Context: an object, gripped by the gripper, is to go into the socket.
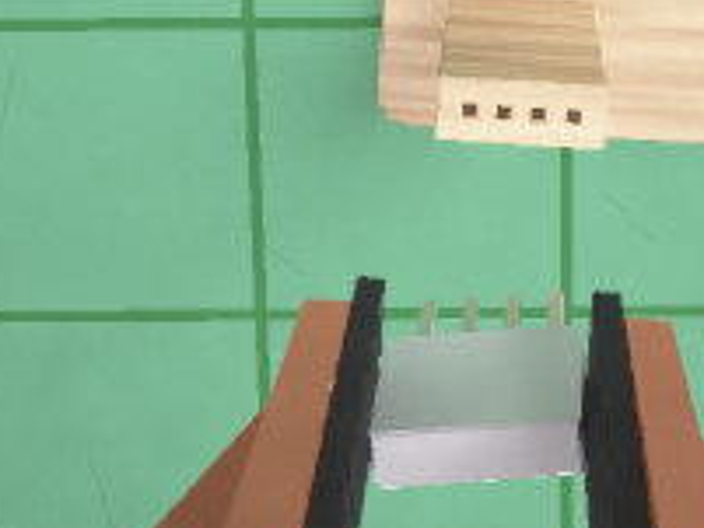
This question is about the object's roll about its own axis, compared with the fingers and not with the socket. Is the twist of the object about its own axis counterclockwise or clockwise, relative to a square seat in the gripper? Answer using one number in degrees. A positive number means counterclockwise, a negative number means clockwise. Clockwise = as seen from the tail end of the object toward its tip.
10
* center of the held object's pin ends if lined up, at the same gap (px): (521, 247)
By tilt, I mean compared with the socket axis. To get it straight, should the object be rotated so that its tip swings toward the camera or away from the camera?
Away from the camera
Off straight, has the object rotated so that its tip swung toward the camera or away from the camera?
Toward the camera
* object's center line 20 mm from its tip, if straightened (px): (488, 442)
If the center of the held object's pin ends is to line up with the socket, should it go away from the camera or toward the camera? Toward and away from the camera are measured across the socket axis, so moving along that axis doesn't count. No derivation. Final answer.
toward
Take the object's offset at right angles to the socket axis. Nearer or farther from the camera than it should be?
farther
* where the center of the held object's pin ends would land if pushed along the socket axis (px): (498, 159)
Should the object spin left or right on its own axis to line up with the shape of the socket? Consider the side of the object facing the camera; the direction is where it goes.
right
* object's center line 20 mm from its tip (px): (477, 451)
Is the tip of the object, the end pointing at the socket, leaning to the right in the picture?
Yes
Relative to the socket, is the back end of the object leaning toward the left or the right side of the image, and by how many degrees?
Toward the left side, 2 degrees
